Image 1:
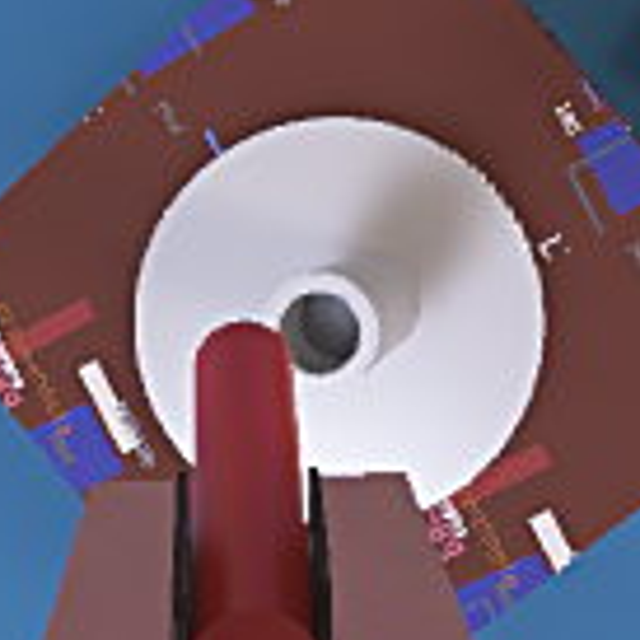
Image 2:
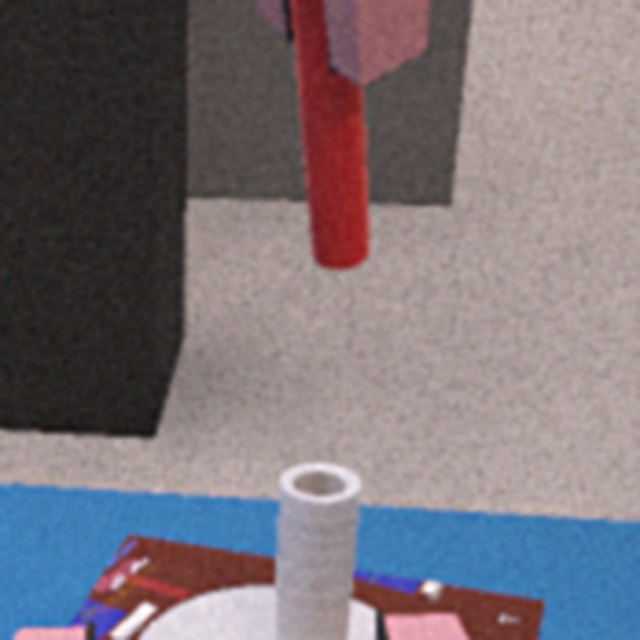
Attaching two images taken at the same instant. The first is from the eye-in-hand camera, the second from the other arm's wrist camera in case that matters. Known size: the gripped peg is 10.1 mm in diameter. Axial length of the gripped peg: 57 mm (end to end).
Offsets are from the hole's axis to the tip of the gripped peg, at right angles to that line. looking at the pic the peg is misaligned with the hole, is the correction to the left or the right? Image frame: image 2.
to the left

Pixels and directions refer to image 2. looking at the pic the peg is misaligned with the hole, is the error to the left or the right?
to the right

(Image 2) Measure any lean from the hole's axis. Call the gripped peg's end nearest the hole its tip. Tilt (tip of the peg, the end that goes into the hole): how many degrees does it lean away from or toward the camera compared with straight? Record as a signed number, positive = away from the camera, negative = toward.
20°

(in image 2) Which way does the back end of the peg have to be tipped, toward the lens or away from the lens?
Away from the lens

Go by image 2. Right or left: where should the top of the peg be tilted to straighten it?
right
